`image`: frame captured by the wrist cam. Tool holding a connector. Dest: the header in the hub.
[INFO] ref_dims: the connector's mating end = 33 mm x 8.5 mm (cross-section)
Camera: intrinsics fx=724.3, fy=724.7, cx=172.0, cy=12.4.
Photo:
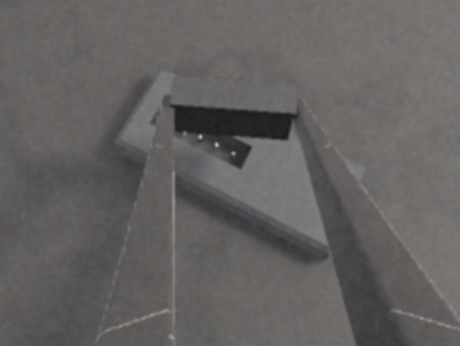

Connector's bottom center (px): [231, 123]
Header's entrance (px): [200, 135]
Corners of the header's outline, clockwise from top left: [162, 101], [252, 146], [240, 169], [149, 123]
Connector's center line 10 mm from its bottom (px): [232, 107]
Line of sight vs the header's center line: 21.1 degrees
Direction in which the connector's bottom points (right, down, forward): [0.04, 0.59, 0.80]
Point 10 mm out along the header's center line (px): [201, 123]
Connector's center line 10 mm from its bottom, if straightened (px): [234, 110]
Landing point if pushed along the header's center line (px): [226, 151]

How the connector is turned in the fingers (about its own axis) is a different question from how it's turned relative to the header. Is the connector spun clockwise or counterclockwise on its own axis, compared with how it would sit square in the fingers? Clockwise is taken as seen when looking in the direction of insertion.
Clockwise

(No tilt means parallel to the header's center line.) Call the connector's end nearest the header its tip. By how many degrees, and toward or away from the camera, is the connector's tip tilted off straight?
5.5 degrees, toward the camera.

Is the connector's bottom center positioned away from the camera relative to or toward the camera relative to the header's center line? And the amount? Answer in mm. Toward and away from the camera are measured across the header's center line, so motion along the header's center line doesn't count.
4 mm toward

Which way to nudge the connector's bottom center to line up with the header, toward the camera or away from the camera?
Away

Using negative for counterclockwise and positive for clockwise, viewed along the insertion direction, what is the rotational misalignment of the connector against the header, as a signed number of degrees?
-22.2°

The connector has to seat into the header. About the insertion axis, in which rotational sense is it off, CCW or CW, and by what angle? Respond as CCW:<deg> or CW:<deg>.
CCW:22.2

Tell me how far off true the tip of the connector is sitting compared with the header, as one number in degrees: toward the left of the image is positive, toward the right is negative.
-3.0°

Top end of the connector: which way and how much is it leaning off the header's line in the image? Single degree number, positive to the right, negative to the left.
-3.0°

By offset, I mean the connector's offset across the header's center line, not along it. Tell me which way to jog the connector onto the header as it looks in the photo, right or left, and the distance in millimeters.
Left, 9 millimeters

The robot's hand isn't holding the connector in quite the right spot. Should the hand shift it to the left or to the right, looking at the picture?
It should shift it to the left.
